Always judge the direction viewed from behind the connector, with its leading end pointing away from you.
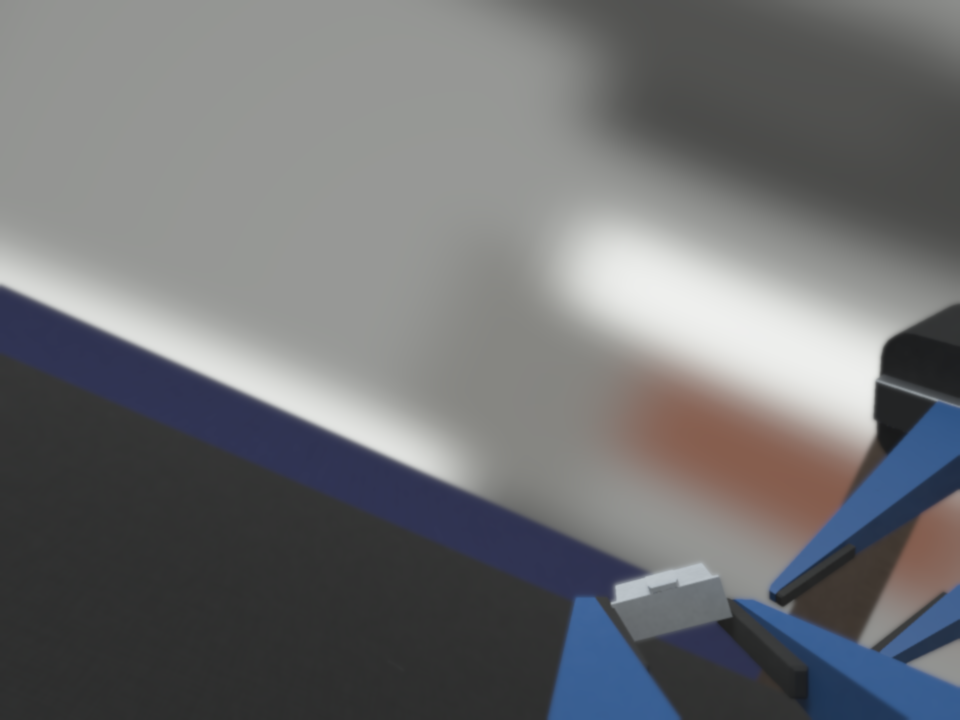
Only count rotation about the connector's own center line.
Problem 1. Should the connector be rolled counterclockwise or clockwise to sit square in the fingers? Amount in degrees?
clockwise, 17 degrees
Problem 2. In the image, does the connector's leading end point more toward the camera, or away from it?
away
